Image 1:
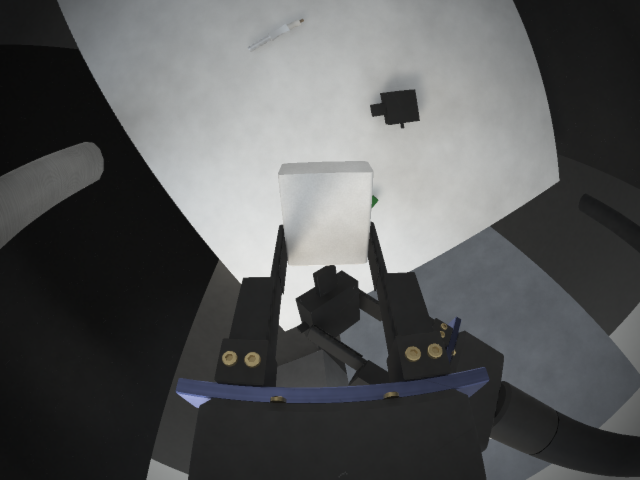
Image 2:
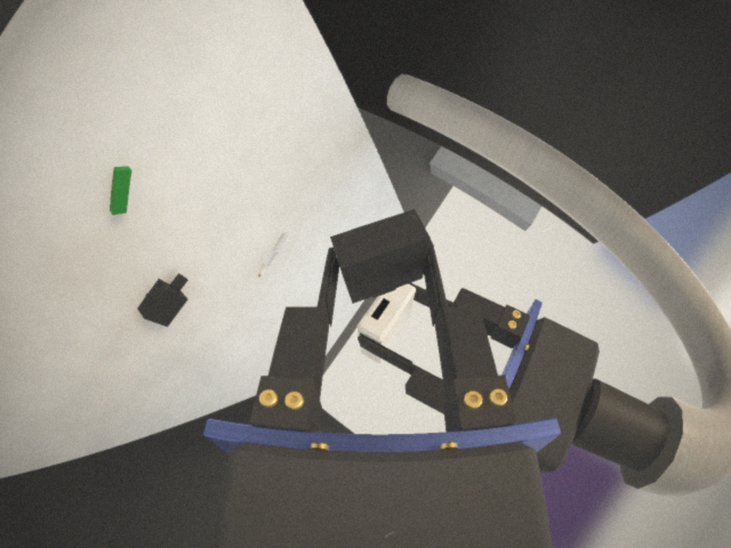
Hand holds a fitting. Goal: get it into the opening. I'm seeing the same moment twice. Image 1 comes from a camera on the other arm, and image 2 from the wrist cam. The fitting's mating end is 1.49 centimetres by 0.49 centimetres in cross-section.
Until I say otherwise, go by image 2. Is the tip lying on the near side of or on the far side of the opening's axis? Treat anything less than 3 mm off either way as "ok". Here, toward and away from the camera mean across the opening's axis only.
Far side

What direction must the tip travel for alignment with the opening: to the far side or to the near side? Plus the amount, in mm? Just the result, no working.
Near side, 6.0 mm
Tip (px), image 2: [383, 290]
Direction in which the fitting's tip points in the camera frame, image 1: [-0.12, -0.83, -0.55]

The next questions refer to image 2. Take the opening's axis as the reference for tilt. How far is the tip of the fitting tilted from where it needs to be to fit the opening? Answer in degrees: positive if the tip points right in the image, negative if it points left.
+2.4°
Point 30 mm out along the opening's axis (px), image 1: [334, 292]
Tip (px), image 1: [324, 269]
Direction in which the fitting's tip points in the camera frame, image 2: [0.07, 0.44, 0.90]
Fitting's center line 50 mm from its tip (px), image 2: [380, 244]
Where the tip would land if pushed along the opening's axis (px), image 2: [382, 300]

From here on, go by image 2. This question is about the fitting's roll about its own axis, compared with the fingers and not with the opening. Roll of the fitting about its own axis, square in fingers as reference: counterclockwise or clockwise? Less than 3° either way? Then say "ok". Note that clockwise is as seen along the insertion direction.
Counterclockwise
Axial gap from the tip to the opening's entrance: 12.3 mm

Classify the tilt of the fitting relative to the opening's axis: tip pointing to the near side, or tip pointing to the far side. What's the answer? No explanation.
Far side

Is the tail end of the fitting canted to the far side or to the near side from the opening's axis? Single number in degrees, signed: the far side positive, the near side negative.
-4.8
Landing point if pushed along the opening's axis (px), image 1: [323, 253]

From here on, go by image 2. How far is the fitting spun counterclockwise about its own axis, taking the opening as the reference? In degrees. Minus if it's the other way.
-37.4

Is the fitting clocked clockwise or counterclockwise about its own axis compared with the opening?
Clockwise
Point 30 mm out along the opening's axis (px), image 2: [381, 284]
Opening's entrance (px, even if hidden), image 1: [334, 254]
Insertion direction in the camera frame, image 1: [-0.03, -0.83, -0.55]
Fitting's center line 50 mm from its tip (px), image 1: [332, 322]
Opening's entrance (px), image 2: [380, 308]
